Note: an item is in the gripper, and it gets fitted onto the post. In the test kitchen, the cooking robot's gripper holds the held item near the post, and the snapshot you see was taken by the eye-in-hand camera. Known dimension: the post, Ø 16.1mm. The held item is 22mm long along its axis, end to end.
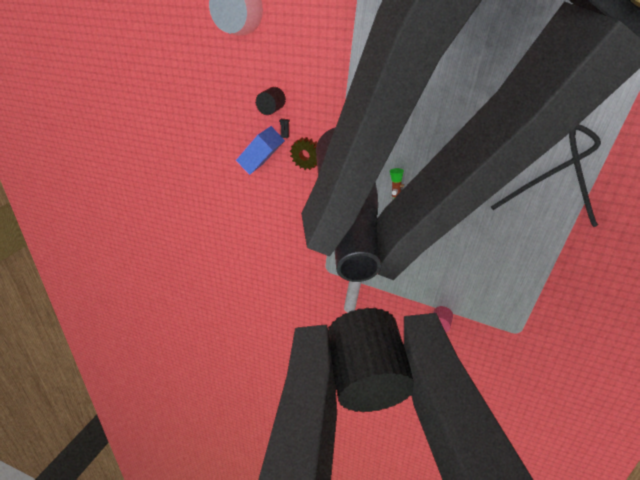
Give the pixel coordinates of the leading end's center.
(361,329)

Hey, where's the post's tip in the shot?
(358,268)

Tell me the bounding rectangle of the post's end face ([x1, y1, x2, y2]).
[336, 252, 381, 282]

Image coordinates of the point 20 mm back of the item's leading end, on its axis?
(375,388)

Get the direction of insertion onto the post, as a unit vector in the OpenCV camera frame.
[-0.05, -0.71, 0.70]

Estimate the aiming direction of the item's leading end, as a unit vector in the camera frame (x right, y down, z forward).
[-0.14, -0.70, 0.70]

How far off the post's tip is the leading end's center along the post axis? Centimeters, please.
2.50 cm

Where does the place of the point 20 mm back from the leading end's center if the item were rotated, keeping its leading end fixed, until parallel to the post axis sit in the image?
(369,389)

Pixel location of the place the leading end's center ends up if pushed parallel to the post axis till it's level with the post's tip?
(353,268)

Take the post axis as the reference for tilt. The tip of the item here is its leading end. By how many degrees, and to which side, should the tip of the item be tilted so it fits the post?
5° to the right

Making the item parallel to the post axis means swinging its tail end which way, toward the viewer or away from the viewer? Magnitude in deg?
0 degrees
